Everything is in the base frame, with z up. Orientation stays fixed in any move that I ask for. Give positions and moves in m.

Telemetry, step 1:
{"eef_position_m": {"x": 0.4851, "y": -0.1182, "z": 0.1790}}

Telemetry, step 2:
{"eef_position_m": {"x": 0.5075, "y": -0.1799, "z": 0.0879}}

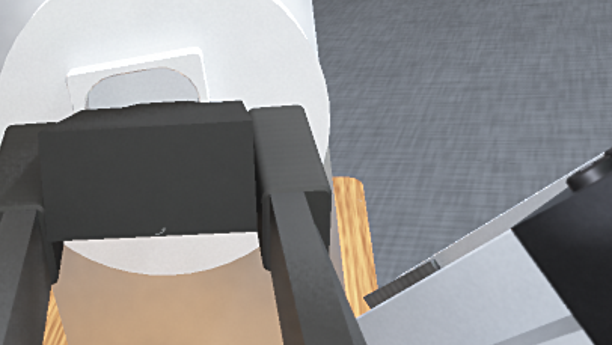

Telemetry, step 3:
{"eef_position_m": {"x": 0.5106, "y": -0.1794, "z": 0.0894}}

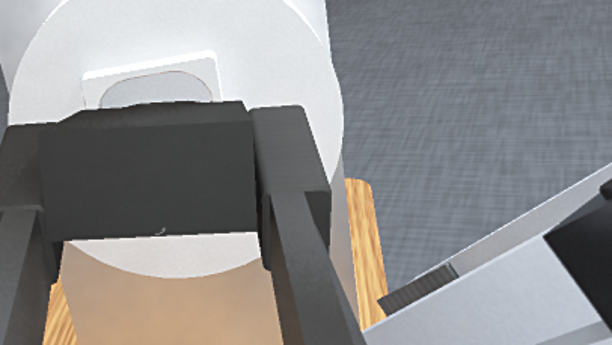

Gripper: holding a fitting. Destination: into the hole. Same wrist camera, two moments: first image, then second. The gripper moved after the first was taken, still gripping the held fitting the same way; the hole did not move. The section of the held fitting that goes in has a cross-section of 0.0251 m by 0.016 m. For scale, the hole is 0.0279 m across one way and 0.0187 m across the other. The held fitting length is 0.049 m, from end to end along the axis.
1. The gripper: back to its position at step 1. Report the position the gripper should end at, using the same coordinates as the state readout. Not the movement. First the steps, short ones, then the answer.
Now at {"x": 0.5106, "y": -0.1794, "z": 0.0894}
Move by {"x": -0.0255, "y": 0.0612, "z": 0.0896}
x: 0.5106 - 0.0255 = 0.4851
y: -0.1794 + 0.0612 = -0.1182
z: 0.0894 + 0.0896 = 0.1790
=> {"x": 0.4851, "y": -0.1182, "z": 0.1790}
